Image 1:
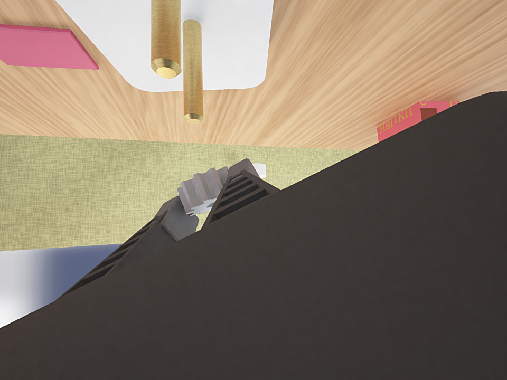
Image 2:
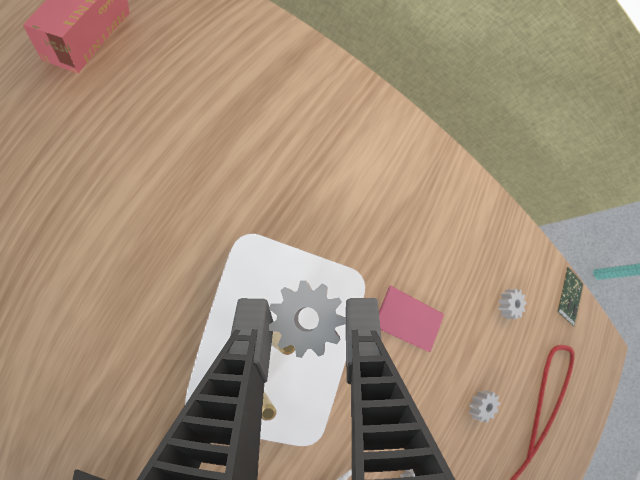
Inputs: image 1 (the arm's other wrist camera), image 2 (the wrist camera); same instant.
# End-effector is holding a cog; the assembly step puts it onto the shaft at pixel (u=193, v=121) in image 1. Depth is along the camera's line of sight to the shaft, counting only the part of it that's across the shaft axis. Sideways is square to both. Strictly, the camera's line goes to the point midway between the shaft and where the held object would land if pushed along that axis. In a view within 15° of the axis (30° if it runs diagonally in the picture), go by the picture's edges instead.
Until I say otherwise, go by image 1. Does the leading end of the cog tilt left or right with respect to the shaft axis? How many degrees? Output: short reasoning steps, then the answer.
Leading end at (205, 180)
10 mm back along its center line: (213, 200)
If it were straight, that would be at (205, 202)
The difference has a component of 7.8 px right
At about 2.31 px/mm, that's 7.8 / 2.31 = 3.4 mm
Its tail end leans asin(3.4 / 10) = 20° that way, so its leading end points left
Answer: Left, 20°
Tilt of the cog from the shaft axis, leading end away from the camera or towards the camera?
Away
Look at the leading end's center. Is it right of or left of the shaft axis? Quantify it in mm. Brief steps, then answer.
Leading end at (205, 180), shaft at (193, 121)
Gap along the axis ≈ 21.7 mm
Pushed straight on, it lands at (204, 133)
Its miss has a component of 10.0 px right
Scale that way ≈ 2.39 px/mm
Offset = 10.0 / 2.39 = 4.2 mm
Answer: Right, 4.2 mm
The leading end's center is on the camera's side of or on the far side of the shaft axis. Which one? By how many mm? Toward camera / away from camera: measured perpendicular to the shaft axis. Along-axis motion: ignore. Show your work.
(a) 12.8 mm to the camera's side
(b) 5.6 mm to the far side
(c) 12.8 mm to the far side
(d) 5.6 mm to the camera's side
Image 1: leading end at (205, 180), shaft at (193, 121)
Image 2: leading end at (309, 318), shaft at (288, 346)
Let g be the gap along the axis, d the offset away from image 1's camera, and s the offset to the right in image 1
s ≈ 4.2 mm
In image 1 it looks 25.0 mm out along the axis: 0.91 g + 0.4 d - 0.01 s = 25.0
In image 2 it looks -12.5 mm across the axis (down is positive): -1.0 d + 0.07 s = -12.5
Solving: g = 21.9 mm, d = 12.8 mm
Answer: c
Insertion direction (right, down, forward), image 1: [-0.05, -0.99, 0.12]
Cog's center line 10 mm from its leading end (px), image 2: (306, 319)
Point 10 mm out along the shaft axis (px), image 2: (294, 350)
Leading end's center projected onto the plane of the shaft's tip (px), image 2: (294, 314)
